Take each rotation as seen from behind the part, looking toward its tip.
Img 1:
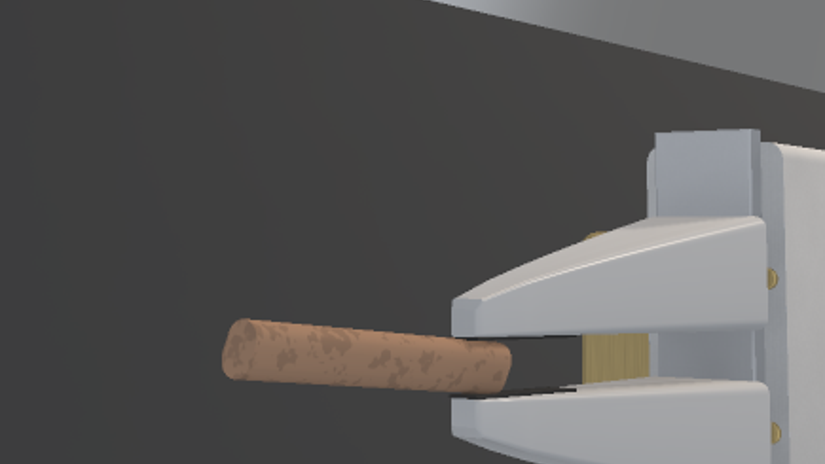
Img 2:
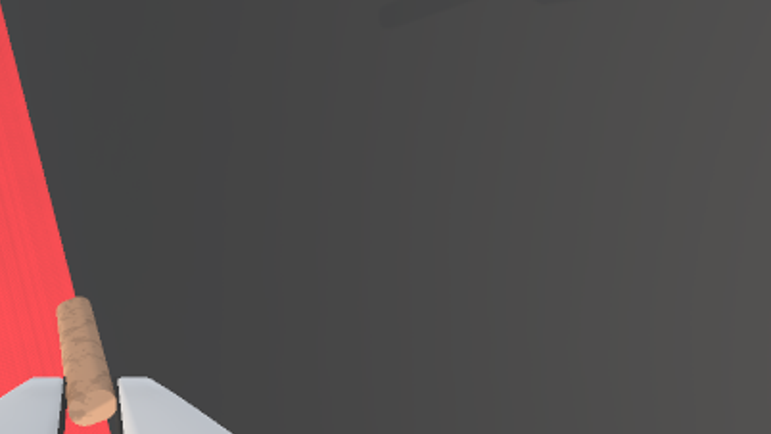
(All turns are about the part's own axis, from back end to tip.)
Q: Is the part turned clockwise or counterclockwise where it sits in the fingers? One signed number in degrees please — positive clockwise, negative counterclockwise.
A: -19
